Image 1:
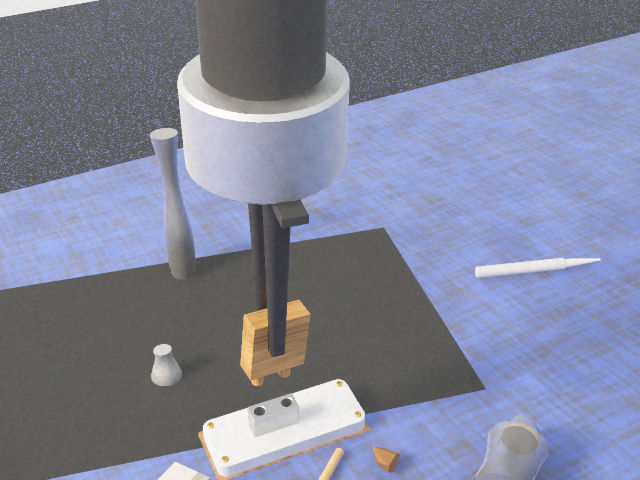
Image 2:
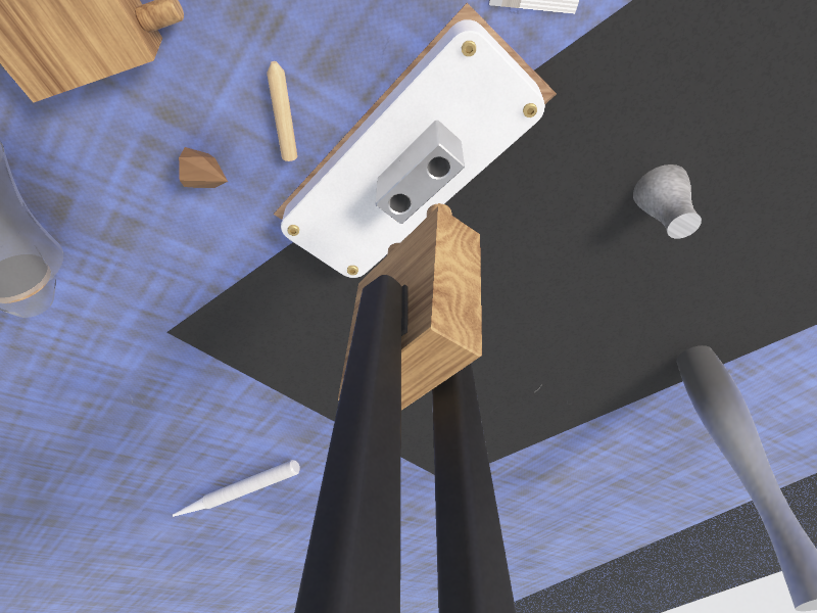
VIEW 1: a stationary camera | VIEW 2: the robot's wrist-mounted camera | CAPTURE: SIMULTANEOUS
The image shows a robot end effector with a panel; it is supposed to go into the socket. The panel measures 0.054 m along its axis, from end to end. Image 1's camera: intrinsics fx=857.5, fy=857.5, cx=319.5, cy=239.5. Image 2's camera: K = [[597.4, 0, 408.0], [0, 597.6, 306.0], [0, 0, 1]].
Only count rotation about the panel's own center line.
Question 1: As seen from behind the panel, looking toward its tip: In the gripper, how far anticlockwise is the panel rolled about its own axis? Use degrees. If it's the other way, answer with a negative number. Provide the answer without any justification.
+11
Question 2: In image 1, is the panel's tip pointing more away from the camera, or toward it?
away
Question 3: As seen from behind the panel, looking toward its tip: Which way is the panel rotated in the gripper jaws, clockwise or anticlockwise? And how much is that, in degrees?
11 deg anticlockwise
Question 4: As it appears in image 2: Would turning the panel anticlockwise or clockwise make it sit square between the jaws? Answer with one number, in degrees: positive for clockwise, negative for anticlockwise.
+11
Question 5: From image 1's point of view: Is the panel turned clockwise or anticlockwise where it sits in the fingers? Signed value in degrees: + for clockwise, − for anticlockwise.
-11
